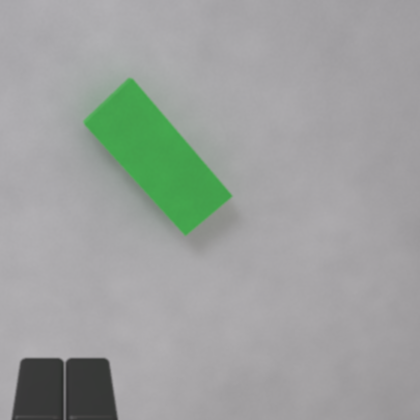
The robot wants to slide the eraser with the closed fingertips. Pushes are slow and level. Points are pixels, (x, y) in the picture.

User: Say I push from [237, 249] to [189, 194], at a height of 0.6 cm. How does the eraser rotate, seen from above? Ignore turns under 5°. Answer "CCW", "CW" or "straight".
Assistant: straight
